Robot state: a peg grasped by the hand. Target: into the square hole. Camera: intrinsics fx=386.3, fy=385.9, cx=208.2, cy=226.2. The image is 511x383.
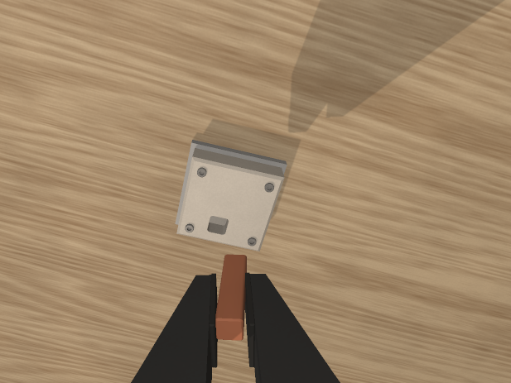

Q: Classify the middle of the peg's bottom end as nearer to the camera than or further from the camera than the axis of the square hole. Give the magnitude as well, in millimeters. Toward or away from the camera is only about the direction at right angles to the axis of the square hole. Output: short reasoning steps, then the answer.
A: Leading end at (235, 263), square hole at (217, 225)
Gap along the axis ≈ 37.4 mm
Pushed straight in, it lands at (235, 217)
Its miss has a component of 8.3 px nearer to the camera
Scale that way ≈ 1.88 px/mm
Offset = 8.3 / 1.88 = 4.4 mm
Final answer: nearer, 4.4 mm

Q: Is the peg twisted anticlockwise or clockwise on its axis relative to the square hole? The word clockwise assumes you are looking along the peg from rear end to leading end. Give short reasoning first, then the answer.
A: Across its leading end, its midline runs from (226, 263) to (245, 263)
Matched to the square hole, that would run from (226, 260) to (245, 265)
So it's rolled about 15° anticlockwise
Final answer: anticlockwise

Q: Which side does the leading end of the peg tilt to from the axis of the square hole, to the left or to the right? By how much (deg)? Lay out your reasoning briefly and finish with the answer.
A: Leading end at (235, 263)
30 mm back along its center line: (230, 315)
If it were straight, that would be at (236, 317)
The difference has a component of 5.6 px to the left
At about 3.21 px/mm, that's 5.6 / 3.21 = 1.7 mm
Its rear end leans asin(1.7 / 30) = 3° that way, so its leading end points to the right
Final answer: right, 3°

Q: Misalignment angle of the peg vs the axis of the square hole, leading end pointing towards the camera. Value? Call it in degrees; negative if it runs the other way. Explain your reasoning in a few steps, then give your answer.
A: If it were straight, the peg would be seen about 34° from end-on
It's seen about 33° from end-on
Its rear end leans 34 - 33 = 1° nearer to the camera, so its leading end points further from the camera
Final answer: -1

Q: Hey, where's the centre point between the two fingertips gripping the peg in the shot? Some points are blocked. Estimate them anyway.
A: (231, 292)

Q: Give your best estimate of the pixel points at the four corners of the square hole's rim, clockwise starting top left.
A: (210, 215), (229, 219), (224, 235), (206, 231)

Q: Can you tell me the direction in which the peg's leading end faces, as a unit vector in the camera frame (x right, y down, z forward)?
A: [0.11, -0.46, 0.88]

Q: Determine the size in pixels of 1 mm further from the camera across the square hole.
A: 1.9

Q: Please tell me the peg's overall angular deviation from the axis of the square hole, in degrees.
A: 3°
